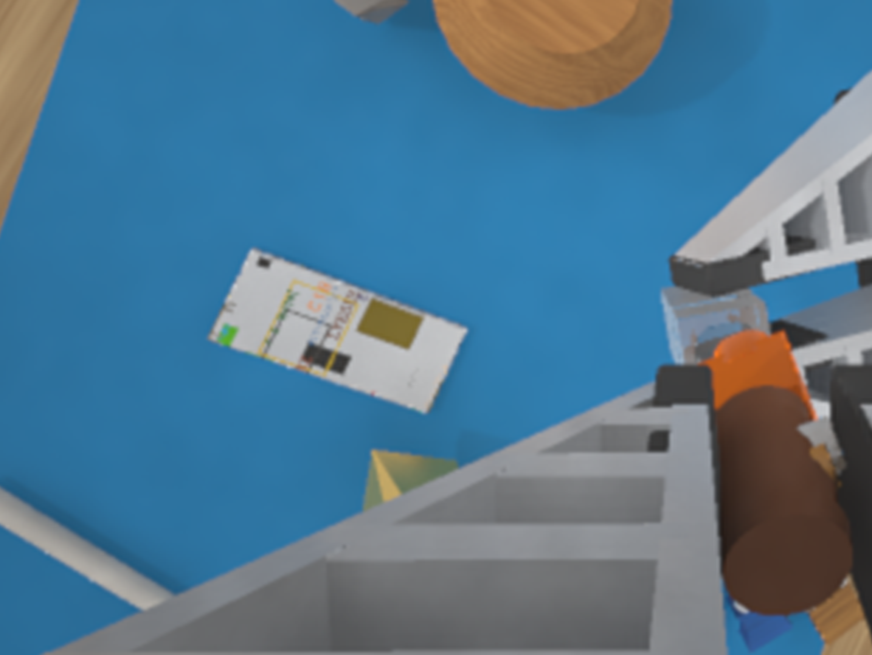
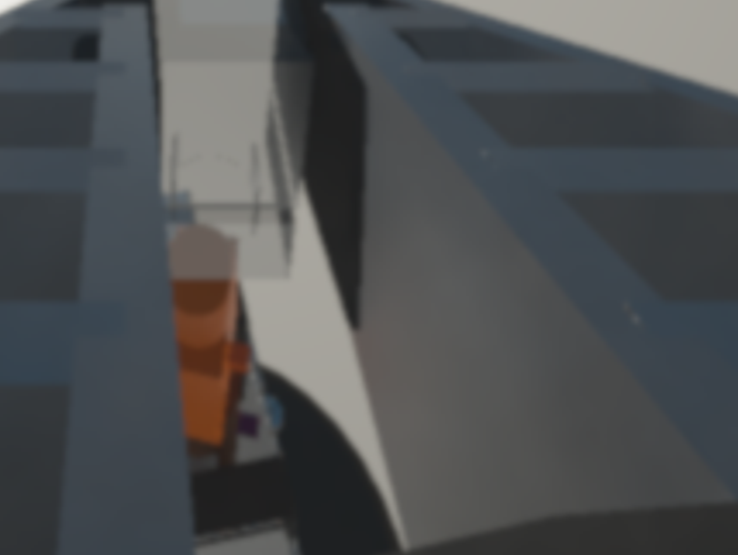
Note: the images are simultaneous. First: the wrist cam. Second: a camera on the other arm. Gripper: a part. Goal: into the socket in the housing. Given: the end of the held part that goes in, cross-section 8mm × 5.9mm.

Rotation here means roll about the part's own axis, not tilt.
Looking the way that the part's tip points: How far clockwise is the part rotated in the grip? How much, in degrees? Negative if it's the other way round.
-22

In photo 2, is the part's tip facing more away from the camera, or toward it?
toward

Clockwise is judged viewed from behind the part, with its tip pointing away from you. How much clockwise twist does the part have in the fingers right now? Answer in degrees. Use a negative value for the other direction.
-22
